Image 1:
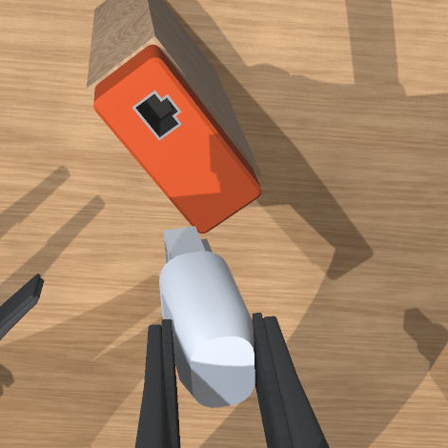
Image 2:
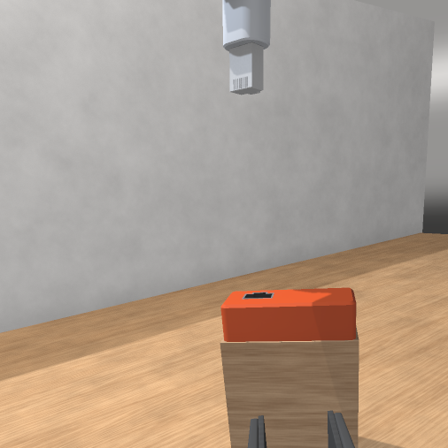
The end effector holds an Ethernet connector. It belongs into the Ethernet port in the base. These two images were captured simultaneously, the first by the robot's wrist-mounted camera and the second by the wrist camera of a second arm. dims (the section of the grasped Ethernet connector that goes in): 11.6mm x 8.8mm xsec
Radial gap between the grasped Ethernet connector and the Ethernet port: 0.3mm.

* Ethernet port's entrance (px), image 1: (157, 115)
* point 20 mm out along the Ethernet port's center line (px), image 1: (160, 139)
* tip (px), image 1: (181, 252)
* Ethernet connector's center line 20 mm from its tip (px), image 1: (200, 306)
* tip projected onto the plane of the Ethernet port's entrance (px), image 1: (159, 118)
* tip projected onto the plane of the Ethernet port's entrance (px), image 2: (260, 295)
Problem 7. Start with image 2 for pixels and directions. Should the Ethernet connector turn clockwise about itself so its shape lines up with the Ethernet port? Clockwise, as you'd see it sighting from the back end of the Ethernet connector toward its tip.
no
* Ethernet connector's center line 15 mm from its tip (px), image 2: (246, 47)
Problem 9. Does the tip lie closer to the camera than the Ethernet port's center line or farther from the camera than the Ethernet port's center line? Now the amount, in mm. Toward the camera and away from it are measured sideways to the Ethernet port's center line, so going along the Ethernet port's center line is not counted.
0.2 mm closer
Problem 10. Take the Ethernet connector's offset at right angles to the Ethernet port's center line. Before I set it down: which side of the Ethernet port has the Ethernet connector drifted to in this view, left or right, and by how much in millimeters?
Right, 1.0 millimeters
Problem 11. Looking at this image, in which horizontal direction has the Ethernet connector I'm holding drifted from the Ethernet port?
To the right.
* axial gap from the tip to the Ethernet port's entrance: 82.6 mm
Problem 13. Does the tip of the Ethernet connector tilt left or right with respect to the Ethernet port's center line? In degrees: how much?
4° left
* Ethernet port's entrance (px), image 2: (258, 296)
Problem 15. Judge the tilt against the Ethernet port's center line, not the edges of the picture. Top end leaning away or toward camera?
away
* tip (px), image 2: (246, 91)
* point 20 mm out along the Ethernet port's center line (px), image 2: (255, 252)
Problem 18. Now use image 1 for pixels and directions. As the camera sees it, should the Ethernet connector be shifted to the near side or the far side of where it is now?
the near side
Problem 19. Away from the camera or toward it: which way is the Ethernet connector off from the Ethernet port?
away
